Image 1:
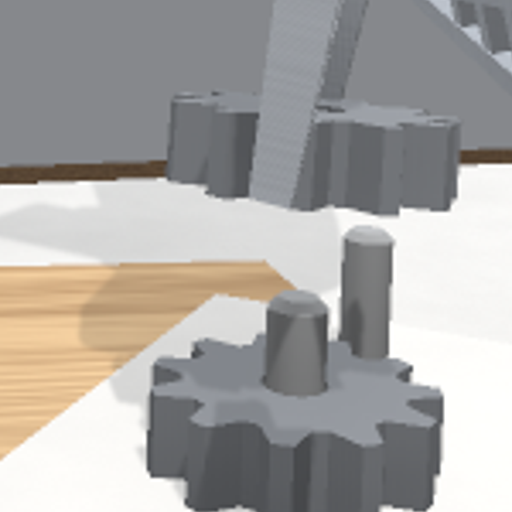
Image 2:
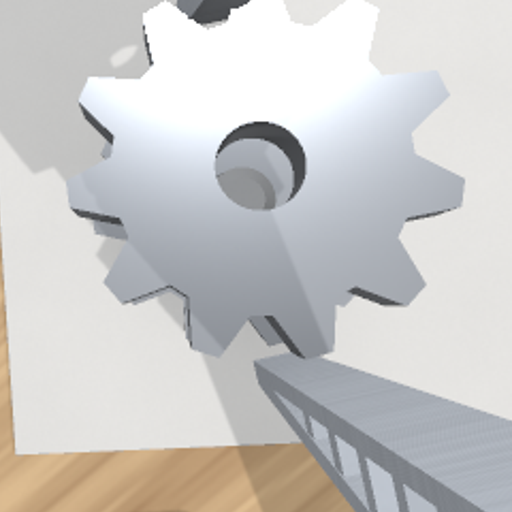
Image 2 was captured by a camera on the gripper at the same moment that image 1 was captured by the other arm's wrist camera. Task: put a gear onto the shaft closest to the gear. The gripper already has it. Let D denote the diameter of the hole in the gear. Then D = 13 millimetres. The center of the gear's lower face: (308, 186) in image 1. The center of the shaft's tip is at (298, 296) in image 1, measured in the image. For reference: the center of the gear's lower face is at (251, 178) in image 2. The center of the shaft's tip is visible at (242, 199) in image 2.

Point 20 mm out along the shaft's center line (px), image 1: (303, 191)
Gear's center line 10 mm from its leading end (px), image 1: (312, 134)
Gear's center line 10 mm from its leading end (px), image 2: (257, 170)
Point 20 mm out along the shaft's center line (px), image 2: (251, 193)
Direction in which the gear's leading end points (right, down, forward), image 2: [0.13, 0.09, 0.99]
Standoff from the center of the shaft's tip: 20.7 mm
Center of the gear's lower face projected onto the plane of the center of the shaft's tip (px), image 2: (243, 186)
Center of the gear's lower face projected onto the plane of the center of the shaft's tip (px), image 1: (303, 293)
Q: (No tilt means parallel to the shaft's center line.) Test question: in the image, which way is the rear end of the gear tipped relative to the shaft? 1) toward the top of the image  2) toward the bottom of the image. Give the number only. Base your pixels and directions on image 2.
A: 1
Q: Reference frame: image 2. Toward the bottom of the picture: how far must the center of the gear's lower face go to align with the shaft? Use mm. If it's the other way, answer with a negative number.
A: 2.4
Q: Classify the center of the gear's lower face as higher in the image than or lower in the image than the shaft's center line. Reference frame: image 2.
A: Higher
